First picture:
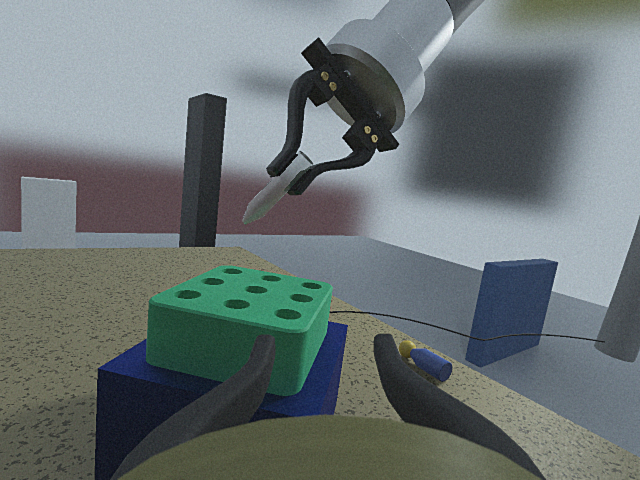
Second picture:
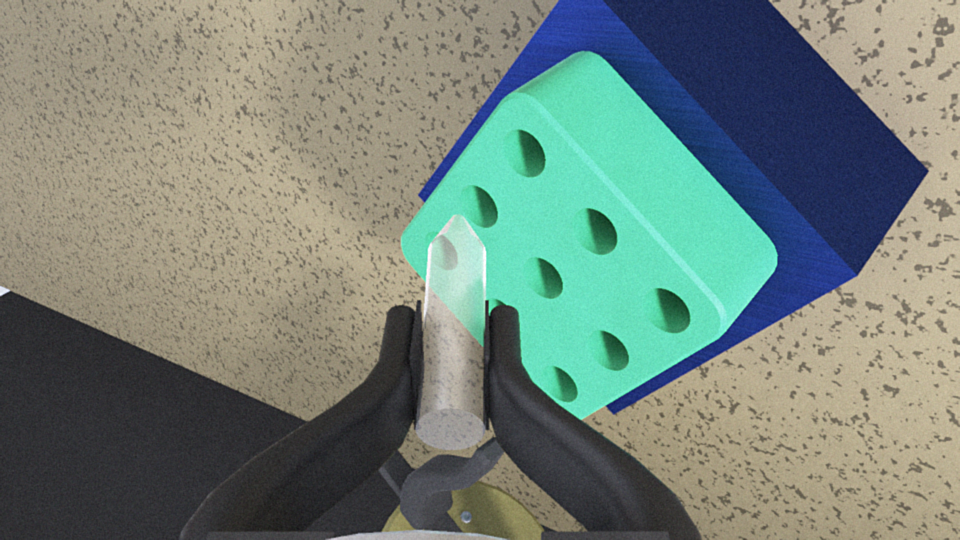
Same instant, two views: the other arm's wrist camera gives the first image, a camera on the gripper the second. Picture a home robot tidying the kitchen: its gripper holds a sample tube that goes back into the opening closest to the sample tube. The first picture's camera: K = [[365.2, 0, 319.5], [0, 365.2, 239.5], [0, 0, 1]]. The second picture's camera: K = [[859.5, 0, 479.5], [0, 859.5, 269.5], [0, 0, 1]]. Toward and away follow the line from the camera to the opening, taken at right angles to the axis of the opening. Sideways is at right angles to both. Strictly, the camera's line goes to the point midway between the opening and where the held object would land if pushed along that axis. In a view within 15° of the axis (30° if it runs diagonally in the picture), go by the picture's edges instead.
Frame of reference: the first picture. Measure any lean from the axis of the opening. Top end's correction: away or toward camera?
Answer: toward

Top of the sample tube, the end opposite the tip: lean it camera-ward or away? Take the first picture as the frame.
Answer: Camera-ward

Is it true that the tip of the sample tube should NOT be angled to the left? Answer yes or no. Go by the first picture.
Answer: yes

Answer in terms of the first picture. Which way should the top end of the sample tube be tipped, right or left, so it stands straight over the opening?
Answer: It should be tipped left.

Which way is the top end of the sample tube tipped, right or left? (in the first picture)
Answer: It's tipped right.

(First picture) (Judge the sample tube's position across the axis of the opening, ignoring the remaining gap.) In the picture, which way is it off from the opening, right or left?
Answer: right
